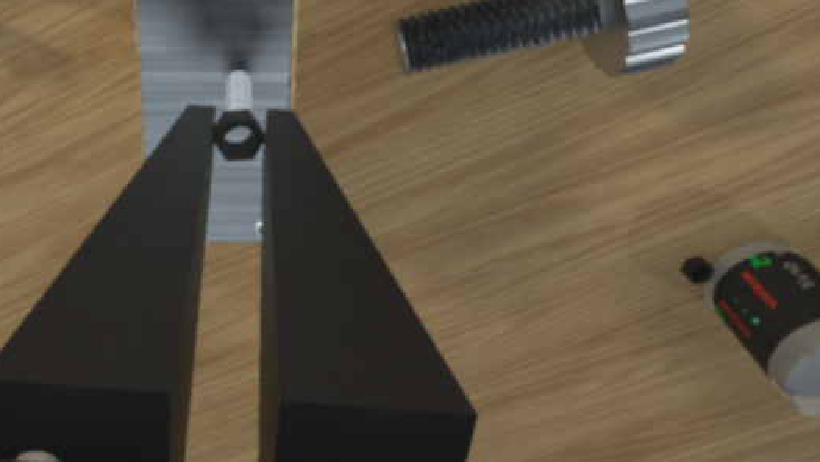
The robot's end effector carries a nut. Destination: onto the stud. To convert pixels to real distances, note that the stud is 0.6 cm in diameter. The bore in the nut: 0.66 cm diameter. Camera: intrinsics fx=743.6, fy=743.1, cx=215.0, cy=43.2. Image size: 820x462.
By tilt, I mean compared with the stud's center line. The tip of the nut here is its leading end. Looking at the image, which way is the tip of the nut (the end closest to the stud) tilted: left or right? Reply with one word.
left

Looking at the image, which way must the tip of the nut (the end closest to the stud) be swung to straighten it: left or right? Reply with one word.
right

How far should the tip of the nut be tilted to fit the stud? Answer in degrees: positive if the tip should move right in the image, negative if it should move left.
+8°

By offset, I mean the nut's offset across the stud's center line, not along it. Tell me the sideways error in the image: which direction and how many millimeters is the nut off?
Left, 1 mm
